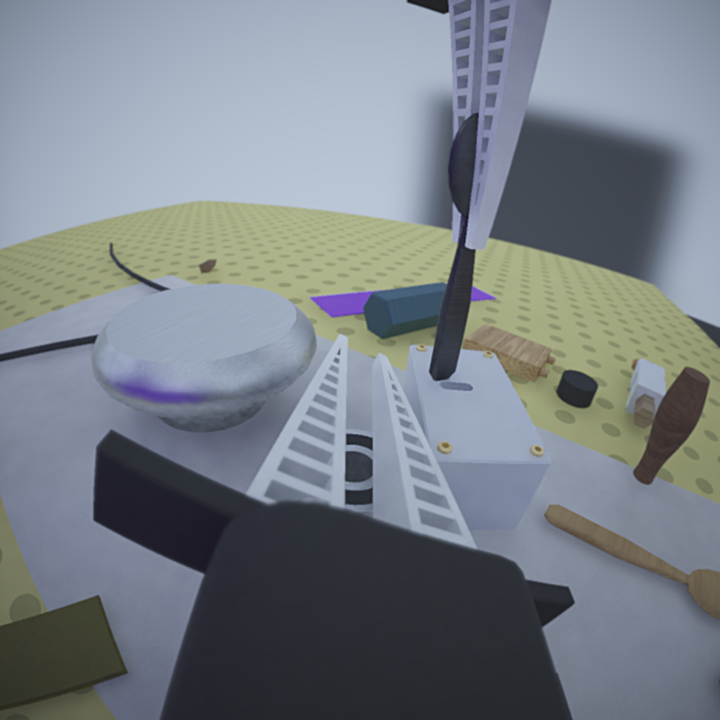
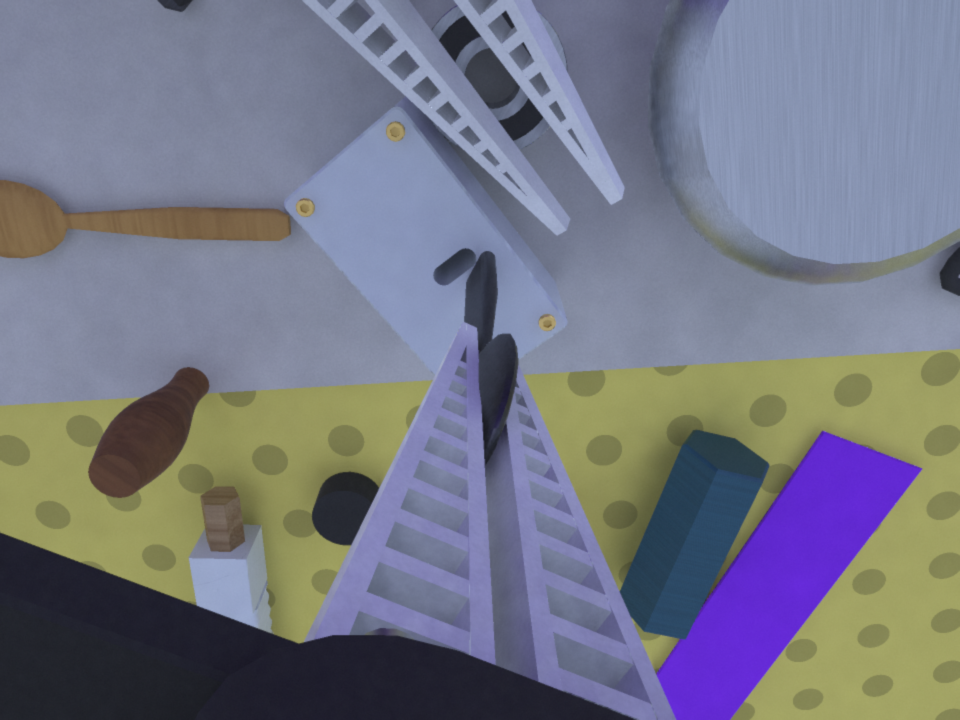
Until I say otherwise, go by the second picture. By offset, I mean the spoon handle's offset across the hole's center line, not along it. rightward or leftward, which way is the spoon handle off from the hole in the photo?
rightward
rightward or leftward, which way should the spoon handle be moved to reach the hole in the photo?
leftward
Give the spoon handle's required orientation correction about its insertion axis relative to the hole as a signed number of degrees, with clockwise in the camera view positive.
25°
